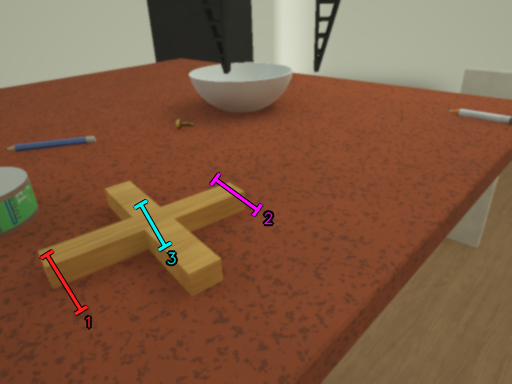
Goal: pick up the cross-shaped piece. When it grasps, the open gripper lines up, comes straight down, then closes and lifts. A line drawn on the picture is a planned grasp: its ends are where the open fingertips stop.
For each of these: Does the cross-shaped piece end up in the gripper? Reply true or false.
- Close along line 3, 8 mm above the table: false
